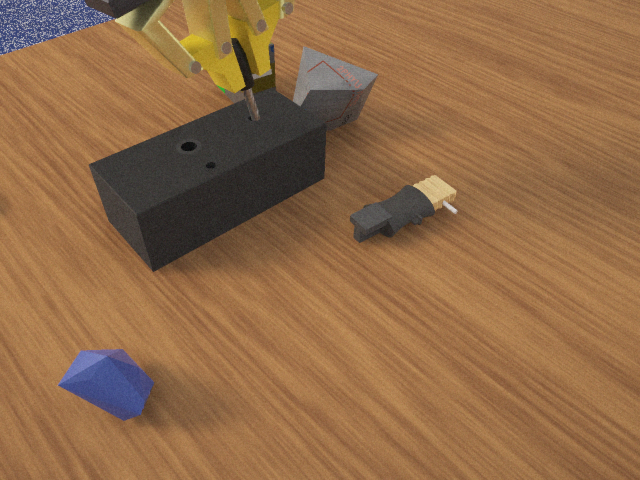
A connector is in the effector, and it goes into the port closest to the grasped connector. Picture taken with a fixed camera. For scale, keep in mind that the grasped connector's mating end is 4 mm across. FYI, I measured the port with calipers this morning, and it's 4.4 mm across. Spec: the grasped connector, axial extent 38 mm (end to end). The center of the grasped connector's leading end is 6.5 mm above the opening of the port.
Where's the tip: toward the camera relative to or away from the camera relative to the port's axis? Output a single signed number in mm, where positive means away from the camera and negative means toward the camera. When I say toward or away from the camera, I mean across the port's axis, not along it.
-11.2

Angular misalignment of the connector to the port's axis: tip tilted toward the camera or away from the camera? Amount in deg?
1° away

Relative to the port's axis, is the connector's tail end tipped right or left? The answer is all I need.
left
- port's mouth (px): [252, 118]
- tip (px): [256, 119]
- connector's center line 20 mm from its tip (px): [244, 81]
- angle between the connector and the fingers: 0°
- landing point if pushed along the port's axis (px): [257, 131]
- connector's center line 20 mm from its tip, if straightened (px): [253, 79]
